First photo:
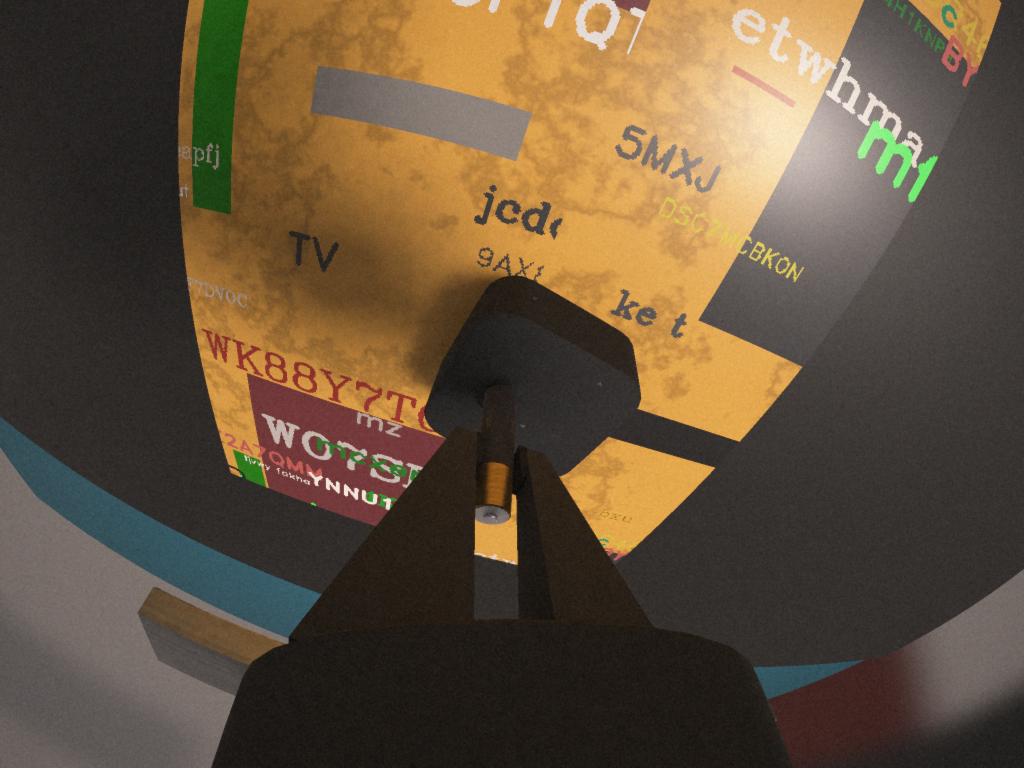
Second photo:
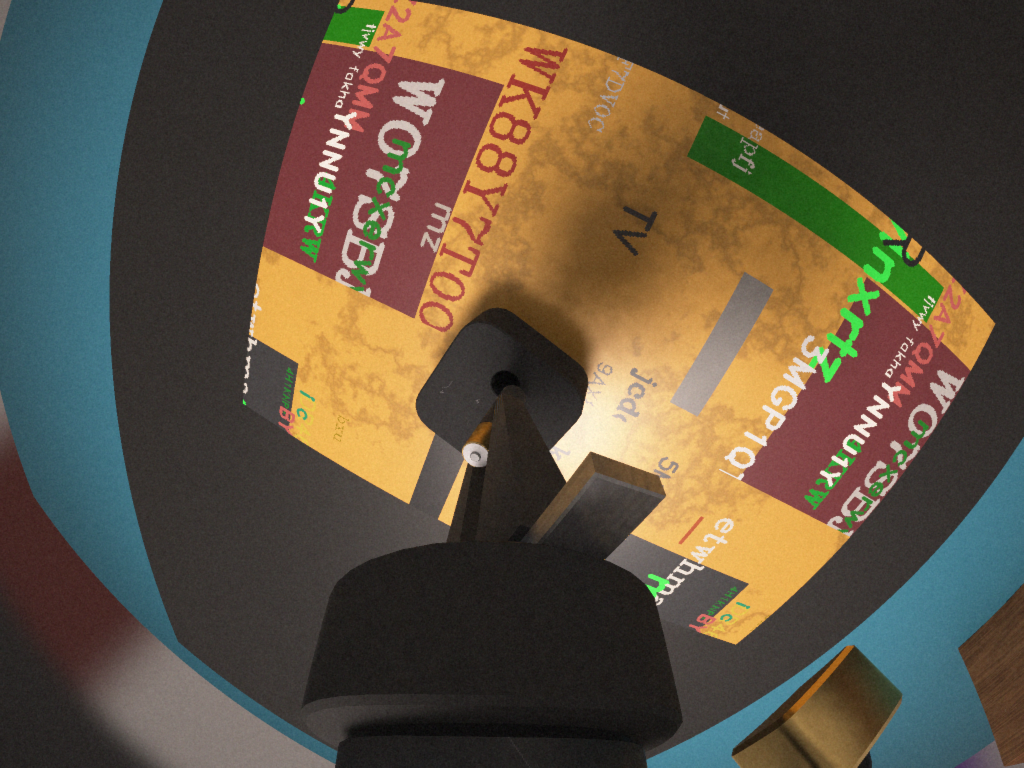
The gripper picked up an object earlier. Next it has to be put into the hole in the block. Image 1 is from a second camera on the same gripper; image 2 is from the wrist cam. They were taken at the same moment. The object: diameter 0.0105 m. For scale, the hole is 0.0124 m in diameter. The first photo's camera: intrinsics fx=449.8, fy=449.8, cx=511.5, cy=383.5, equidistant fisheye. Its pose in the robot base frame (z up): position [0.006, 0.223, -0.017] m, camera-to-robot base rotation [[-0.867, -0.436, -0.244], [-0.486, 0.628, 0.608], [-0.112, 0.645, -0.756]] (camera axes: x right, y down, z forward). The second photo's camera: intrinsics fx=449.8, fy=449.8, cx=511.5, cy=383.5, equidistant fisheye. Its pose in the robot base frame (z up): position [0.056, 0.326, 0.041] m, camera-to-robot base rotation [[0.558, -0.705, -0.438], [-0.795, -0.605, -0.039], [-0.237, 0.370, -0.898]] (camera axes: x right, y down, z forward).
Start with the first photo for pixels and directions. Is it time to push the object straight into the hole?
Not yet. Swing the object's rear end 4.3° left, pivoting on its tip. Shift the object 2.1 mm left and 5.2 mm away from the camera. Then slide it straight in.

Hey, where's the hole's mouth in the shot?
(493, 399)

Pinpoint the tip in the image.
(500, 396)

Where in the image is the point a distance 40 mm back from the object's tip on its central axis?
(491, 502)

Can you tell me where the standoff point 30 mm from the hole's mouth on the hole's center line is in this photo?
(478, 469)

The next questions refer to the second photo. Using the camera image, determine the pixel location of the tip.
(513, 396)

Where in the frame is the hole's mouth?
(505, 384)

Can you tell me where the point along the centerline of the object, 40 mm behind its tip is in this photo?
(480, 449)

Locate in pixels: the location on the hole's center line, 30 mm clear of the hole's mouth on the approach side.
(484, 416)

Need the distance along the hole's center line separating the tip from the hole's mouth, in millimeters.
3.1 mm

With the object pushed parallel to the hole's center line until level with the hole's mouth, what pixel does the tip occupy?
(515, 393)

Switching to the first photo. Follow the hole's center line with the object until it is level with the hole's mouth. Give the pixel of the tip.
(501, 389)

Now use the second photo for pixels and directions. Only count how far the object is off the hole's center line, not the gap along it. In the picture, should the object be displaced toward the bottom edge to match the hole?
No

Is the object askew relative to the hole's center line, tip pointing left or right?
right

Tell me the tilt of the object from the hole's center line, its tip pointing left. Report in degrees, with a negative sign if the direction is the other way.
-3.0

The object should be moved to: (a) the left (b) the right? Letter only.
a

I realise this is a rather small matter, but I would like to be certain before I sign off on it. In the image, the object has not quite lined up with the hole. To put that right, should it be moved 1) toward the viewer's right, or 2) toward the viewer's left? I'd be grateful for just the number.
2
